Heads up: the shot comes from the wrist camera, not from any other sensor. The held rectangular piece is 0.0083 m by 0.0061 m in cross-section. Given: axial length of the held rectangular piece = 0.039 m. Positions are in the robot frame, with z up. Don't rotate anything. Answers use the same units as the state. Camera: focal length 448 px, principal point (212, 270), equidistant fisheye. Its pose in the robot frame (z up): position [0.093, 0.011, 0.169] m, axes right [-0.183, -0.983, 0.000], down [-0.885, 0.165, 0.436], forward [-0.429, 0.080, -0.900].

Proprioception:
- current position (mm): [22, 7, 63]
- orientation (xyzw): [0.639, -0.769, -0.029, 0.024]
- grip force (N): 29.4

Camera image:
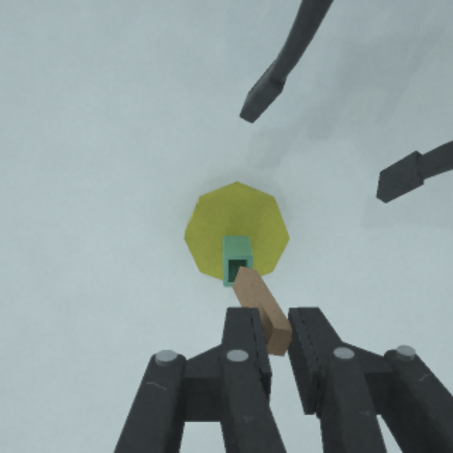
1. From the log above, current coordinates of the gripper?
[22, 7, 63]
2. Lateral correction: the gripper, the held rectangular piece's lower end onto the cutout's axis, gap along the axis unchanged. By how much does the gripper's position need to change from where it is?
[0, 2, 0]
